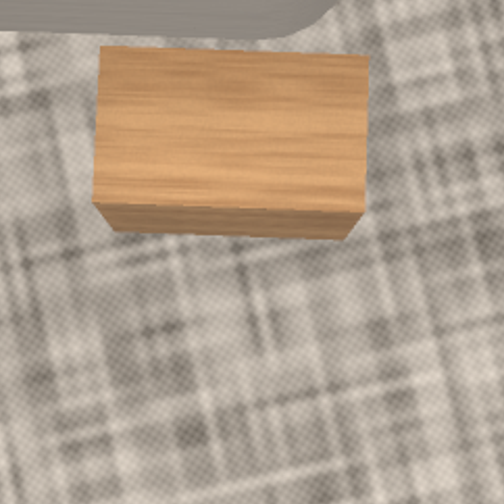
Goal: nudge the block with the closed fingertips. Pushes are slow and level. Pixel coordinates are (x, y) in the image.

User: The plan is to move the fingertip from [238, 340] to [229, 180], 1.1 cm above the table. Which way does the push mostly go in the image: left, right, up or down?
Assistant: up

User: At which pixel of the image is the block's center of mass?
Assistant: [231, 150]

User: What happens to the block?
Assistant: It slides along with almost no turn.
